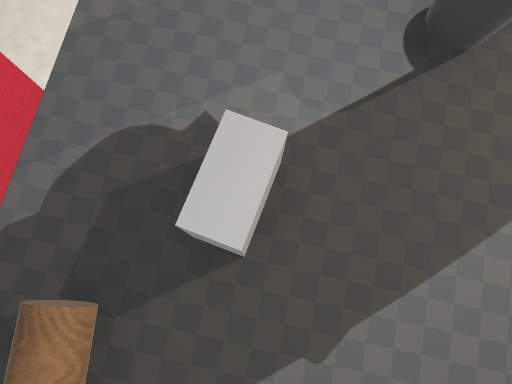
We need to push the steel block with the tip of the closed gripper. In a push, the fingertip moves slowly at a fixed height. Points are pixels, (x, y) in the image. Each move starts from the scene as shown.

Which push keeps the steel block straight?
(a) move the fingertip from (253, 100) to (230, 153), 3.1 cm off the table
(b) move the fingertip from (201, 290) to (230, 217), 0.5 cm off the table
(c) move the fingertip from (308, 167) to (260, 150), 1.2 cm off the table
(b)

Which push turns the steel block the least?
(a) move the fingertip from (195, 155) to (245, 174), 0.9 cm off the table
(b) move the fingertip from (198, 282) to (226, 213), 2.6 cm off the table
(b)

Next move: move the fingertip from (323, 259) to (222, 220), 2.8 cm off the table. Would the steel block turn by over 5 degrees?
Yes
